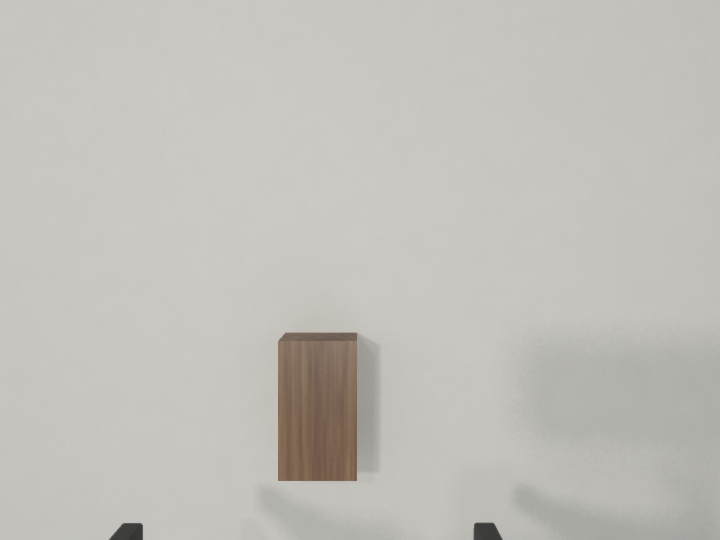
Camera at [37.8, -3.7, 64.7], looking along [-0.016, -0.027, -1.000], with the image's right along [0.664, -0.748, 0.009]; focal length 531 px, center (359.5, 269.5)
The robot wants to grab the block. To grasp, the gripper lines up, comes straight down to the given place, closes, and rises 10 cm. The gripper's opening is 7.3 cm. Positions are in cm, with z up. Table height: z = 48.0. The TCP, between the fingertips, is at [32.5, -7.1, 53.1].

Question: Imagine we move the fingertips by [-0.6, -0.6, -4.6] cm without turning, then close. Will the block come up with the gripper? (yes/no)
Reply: no
